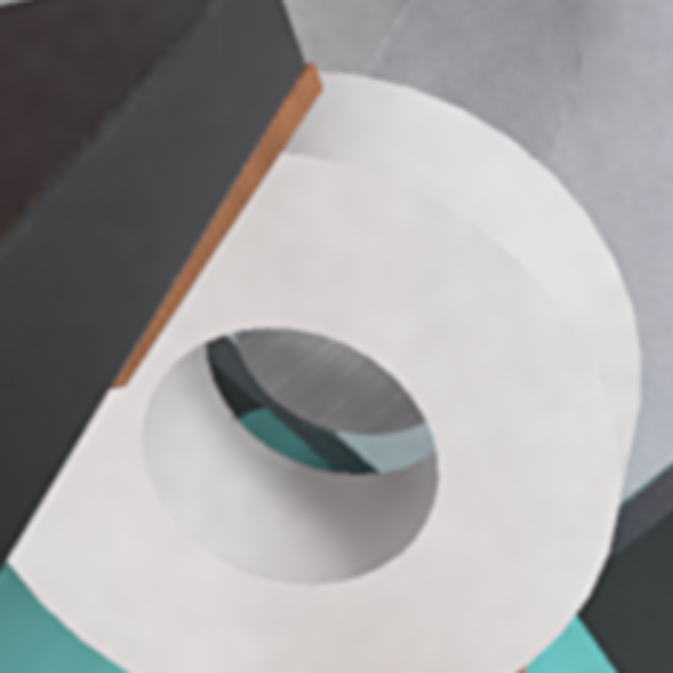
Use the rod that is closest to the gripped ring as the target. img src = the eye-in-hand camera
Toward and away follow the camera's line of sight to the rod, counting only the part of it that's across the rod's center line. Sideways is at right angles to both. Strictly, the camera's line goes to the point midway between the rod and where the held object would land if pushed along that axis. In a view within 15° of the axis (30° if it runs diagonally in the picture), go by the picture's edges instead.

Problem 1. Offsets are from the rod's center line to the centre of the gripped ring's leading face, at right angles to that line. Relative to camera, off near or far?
Far
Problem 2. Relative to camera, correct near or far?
Near
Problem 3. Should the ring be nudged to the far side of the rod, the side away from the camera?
No
